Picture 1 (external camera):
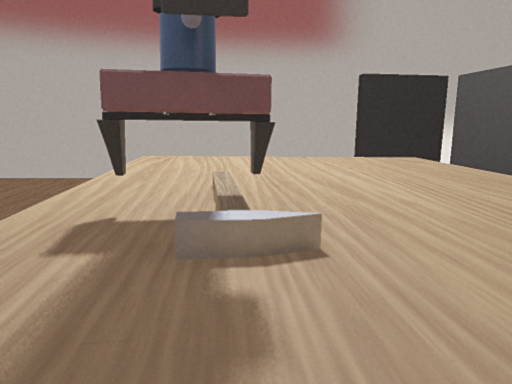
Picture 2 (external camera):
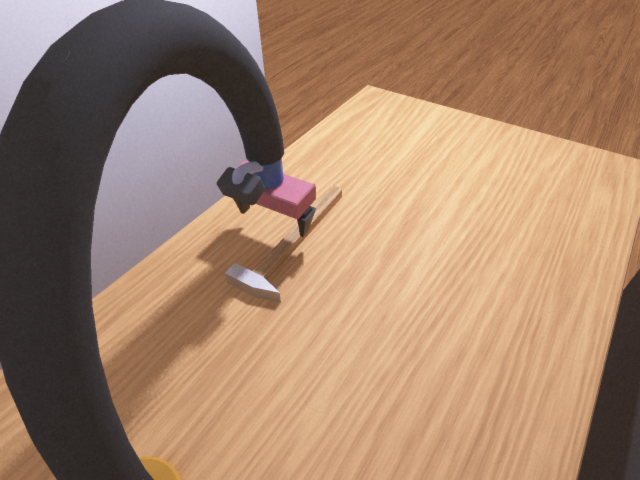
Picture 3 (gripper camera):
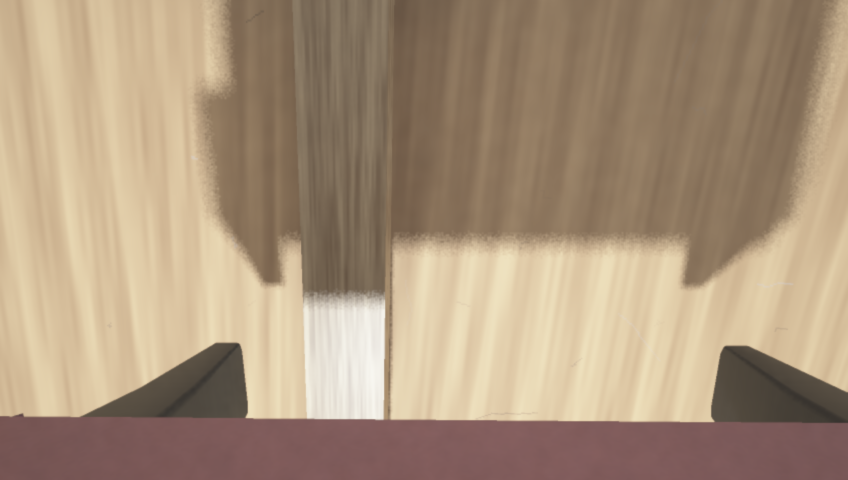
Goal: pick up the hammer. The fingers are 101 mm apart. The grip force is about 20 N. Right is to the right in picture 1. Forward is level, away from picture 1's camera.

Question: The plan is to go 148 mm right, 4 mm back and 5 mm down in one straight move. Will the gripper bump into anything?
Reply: No
